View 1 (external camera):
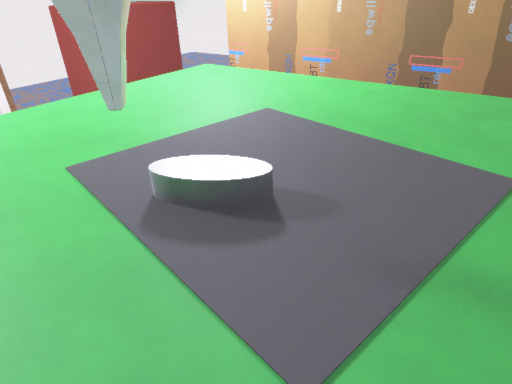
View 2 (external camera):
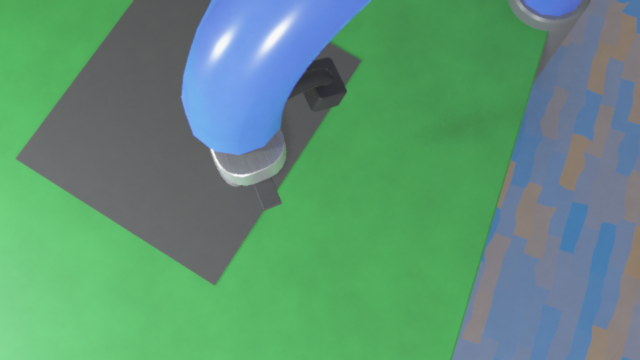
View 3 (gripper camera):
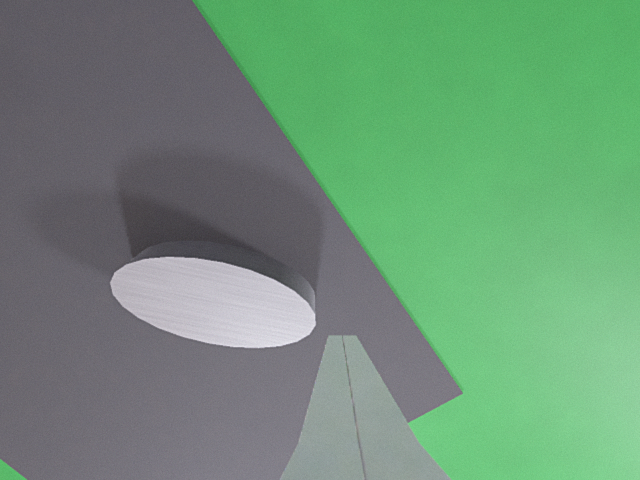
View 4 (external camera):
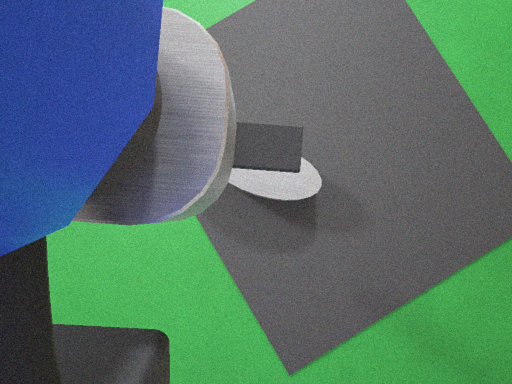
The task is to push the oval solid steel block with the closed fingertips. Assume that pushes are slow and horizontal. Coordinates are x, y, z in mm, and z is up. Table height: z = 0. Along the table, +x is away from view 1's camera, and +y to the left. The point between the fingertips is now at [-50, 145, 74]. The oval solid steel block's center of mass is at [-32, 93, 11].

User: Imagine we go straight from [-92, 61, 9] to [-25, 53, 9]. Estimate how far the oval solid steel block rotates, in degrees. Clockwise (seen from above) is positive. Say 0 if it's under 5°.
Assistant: -32
